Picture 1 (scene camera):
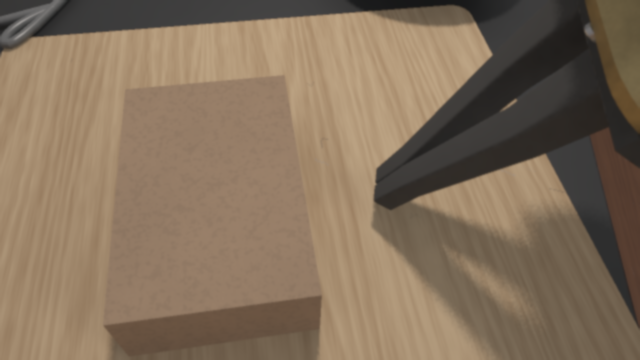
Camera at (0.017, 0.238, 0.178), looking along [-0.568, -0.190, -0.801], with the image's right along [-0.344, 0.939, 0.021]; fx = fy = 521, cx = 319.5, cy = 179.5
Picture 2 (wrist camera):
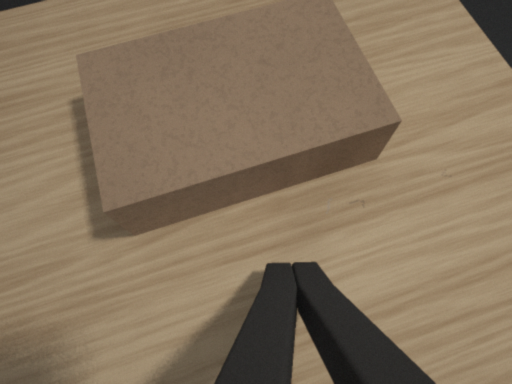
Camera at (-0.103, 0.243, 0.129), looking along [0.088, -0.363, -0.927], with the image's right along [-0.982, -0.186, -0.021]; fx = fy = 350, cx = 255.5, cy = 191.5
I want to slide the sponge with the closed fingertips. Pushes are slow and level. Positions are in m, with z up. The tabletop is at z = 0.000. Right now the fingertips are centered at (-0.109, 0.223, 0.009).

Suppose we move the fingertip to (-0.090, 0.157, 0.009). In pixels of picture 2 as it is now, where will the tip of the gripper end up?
(270, 105)

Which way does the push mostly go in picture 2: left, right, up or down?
up

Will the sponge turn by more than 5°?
Yes.
